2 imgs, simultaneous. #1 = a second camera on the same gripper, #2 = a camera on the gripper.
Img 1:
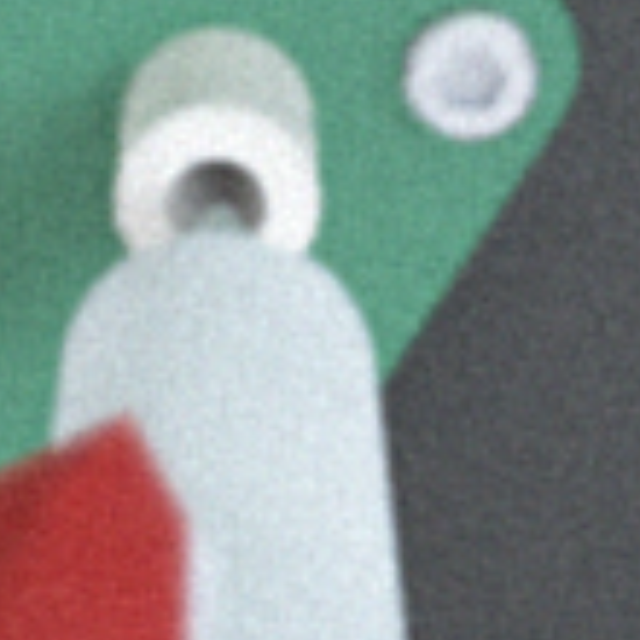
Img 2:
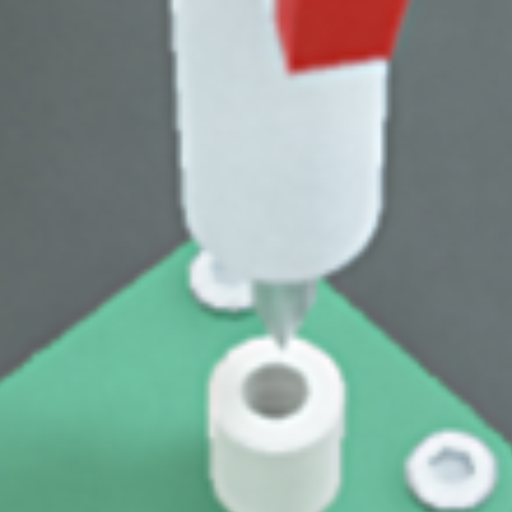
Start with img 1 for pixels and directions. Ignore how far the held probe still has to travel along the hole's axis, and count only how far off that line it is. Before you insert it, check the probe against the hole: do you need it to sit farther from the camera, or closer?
Farther
